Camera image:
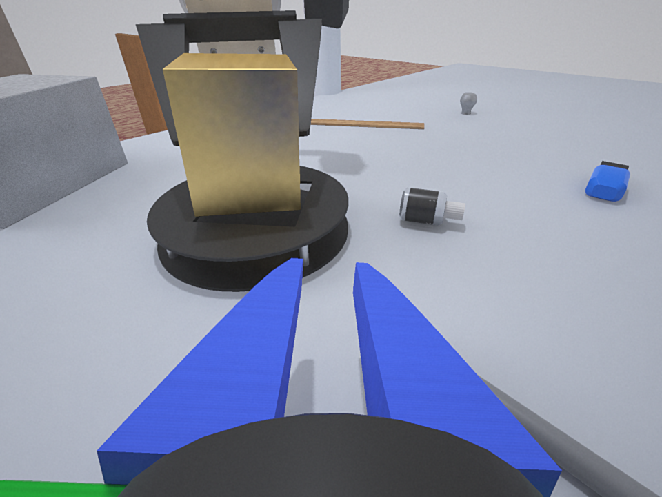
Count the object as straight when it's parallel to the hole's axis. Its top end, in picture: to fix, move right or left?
left

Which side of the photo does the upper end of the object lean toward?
The right.

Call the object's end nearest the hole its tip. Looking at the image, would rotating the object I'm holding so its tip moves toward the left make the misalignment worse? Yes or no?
Yes

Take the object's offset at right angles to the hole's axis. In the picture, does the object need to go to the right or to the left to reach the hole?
It needs to go to the right.

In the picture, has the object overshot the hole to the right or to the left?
It has overshot to the left.

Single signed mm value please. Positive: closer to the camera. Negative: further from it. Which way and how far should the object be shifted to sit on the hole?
5.3

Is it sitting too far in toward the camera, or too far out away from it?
Too far out away from it

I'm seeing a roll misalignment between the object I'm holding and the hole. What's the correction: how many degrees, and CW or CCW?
18° CW

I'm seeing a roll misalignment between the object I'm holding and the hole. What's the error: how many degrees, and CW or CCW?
18° CCW
